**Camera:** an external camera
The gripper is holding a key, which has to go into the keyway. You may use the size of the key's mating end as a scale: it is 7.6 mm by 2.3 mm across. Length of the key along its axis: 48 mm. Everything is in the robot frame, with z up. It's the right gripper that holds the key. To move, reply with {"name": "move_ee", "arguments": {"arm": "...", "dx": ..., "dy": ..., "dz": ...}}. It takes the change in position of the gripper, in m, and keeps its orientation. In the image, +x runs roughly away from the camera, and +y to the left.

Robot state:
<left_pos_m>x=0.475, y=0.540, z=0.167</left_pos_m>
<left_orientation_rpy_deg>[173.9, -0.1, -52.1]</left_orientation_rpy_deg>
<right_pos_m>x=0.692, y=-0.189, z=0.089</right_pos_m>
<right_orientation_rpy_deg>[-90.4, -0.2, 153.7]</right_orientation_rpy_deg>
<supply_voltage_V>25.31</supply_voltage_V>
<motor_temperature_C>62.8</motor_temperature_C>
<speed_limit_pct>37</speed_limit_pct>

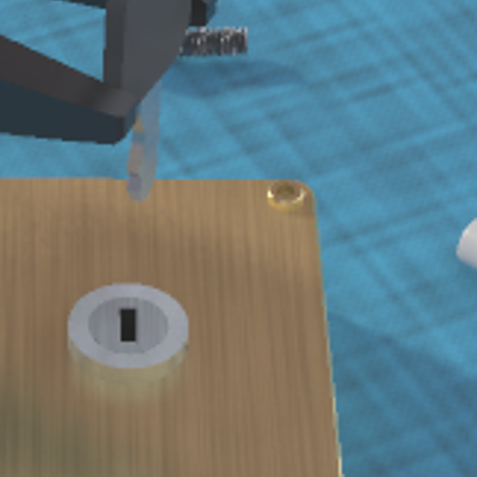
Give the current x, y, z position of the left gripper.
x=0.475, y=0.540, z=0.167

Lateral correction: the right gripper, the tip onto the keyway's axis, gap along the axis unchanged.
{"name": "move_ee", "arguments": {"arm": "right", "dx": 0.000, "dy": 0.001, "dz": 0.000}}

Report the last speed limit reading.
37%
